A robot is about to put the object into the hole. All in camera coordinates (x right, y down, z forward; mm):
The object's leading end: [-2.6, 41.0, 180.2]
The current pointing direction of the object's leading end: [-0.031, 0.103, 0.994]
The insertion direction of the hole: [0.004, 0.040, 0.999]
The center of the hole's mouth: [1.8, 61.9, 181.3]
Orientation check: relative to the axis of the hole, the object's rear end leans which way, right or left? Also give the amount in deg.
right, 2°

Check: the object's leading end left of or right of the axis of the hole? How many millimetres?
left, 4.5 mm

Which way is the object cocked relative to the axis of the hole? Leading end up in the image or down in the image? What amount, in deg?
down, 4°

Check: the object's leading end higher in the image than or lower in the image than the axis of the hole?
higher
